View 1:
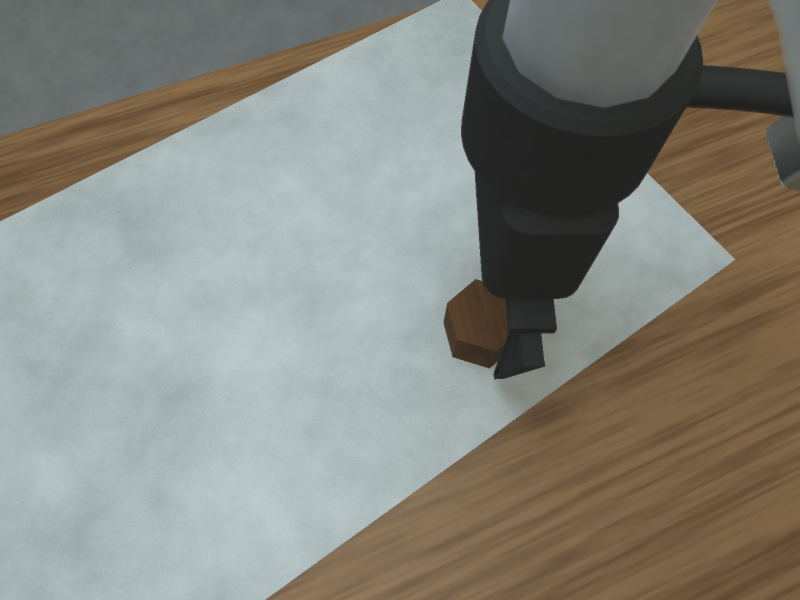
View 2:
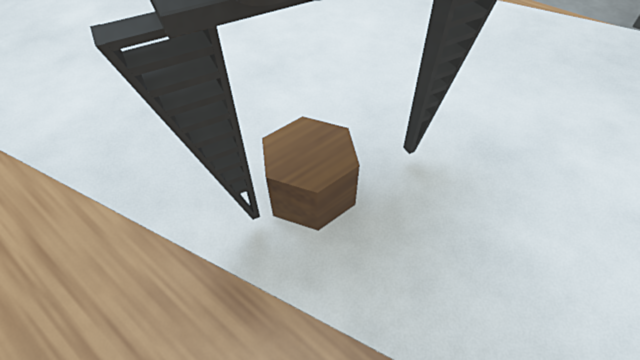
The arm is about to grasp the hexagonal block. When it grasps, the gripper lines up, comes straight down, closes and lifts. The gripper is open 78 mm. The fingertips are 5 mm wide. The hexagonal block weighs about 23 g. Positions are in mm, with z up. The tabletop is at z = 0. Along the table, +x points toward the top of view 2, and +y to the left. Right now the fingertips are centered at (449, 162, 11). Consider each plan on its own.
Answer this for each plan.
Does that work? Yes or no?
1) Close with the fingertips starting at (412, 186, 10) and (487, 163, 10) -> Yes
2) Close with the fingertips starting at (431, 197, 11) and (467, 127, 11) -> Yes
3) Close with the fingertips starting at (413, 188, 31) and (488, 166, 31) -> No
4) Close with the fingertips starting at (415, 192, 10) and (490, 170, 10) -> Yes
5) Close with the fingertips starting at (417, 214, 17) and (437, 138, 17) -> No
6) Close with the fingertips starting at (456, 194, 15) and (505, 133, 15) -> No
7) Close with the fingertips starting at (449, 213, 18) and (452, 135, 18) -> Yes
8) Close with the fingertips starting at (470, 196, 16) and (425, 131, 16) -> Yes
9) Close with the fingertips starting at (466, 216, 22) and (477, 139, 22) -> No
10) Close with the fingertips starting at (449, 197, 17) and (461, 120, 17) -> Yes
